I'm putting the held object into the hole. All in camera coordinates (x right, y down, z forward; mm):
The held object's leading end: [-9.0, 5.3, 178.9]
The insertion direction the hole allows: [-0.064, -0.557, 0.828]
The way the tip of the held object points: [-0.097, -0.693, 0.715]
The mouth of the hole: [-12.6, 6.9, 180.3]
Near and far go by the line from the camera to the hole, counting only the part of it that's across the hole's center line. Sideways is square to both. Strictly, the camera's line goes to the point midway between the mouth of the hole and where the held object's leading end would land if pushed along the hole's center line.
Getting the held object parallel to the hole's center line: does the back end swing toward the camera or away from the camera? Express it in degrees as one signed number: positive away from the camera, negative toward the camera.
-10
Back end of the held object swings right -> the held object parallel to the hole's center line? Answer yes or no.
No
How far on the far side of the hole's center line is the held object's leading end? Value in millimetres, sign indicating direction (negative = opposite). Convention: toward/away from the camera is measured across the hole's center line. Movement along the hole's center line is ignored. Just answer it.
-2.1
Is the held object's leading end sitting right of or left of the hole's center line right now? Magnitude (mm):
Right, 3.5 mm
